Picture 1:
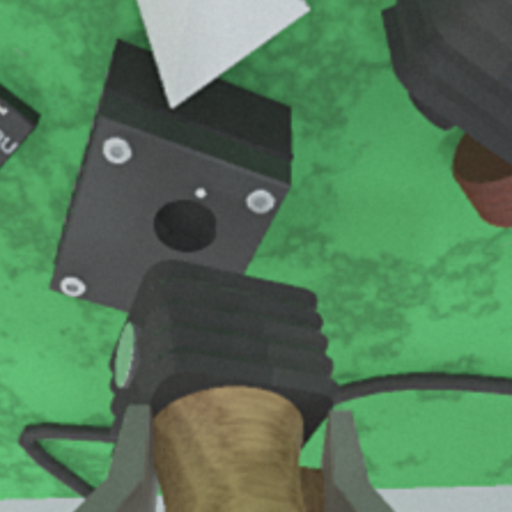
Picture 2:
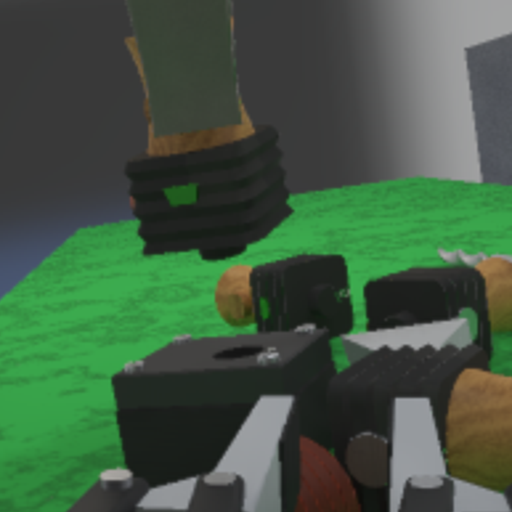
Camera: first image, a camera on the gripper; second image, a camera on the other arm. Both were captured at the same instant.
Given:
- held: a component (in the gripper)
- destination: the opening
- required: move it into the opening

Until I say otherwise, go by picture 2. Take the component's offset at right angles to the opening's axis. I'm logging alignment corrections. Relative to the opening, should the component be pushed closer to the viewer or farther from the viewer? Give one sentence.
It should be pushed farther from the viewer.
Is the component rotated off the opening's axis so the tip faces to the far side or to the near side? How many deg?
8 degrees to the far side
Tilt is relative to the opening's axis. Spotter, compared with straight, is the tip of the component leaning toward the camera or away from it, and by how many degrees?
Away from the camera, 8°
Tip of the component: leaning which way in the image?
Right
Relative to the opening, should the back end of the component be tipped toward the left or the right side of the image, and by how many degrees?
Toward the right side, 3 degrees
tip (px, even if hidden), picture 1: [208, 313]
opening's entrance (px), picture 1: [185, 226]
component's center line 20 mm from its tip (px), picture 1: [217, 384]
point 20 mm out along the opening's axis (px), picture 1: [180, 282]
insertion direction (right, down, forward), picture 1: [0.01, -0.76, 0.64]
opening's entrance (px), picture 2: [238, 352]
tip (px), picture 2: [224, 253]
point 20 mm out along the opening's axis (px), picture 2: [228, 286]
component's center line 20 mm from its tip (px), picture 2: [210, 186]
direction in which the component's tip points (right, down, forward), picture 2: [0.17, 0.94, 0.30]
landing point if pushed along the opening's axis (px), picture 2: [240, 357]
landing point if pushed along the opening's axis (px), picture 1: [213, 225]
